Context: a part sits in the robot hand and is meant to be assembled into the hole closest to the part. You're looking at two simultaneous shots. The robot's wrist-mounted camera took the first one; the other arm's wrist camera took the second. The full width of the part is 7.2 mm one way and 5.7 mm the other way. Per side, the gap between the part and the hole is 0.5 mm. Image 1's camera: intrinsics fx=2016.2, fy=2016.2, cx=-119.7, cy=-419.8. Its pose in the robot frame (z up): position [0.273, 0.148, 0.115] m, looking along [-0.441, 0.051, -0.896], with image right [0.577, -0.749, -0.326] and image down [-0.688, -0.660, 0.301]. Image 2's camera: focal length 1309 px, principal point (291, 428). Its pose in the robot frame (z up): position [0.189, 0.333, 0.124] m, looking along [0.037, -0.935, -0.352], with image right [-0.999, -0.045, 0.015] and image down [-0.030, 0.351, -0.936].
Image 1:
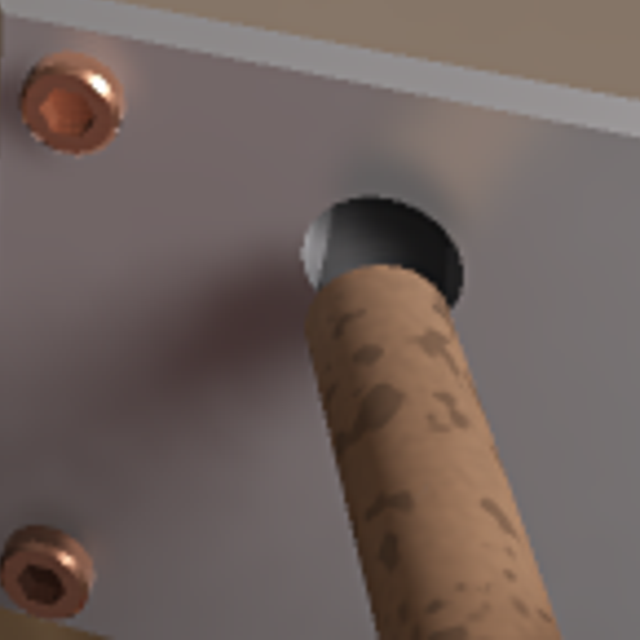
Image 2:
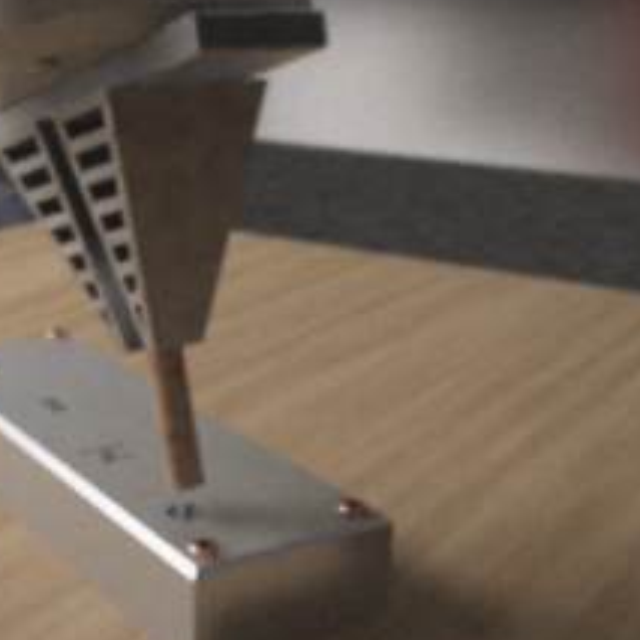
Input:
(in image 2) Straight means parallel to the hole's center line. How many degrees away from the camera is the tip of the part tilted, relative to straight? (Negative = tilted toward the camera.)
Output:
-15°
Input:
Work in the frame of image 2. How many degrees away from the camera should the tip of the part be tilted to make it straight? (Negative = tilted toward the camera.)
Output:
15°
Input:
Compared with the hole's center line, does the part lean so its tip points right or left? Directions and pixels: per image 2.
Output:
right
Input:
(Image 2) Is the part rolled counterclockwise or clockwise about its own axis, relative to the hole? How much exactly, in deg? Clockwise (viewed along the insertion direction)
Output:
1° counterclockwise
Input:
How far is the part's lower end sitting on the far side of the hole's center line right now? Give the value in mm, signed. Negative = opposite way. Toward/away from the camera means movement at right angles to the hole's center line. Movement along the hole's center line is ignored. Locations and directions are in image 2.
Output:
0
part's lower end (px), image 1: (376, 323)
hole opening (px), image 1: (382, 265)
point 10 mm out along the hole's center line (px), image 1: (360, 391)
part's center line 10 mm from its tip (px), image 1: (419, 470)
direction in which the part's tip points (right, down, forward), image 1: [0.04, -0.32, 0.95]
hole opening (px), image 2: (188, 510)
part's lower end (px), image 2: (187, 486)
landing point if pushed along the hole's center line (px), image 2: (187, 510)
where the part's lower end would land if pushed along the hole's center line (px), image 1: (386, 266)
